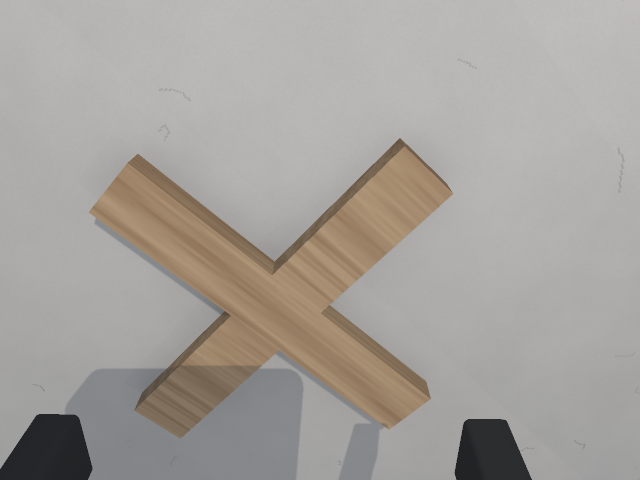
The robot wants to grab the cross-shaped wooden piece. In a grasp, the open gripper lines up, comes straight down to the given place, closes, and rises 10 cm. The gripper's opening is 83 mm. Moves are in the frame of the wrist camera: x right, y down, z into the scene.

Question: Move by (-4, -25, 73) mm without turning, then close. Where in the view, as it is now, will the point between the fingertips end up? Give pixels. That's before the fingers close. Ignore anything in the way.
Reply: (280, 296)

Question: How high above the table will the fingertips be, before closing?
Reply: 7 mm

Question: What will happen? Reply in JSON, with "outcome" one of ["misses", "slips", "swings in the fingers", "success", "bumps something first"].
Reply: {"outcome": "success"}

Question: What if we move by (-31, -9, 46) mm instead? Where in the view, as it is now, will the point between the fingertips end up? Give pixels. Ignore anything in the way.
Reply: (186, 356)
